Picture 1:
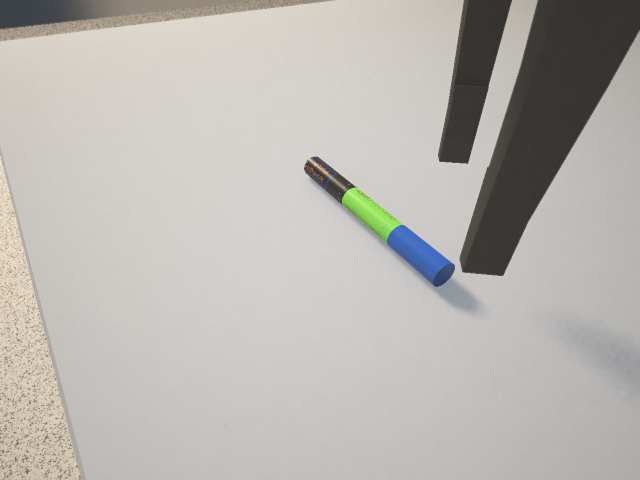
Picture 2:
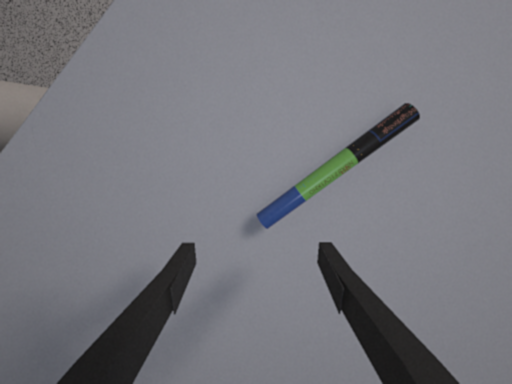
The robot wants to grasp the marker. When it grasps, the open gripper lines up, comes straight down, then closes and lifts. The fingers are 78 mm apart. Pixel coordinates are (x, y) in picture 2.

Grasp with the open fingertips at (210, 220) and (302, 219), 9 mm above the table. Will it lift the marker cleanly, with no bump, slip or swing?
No
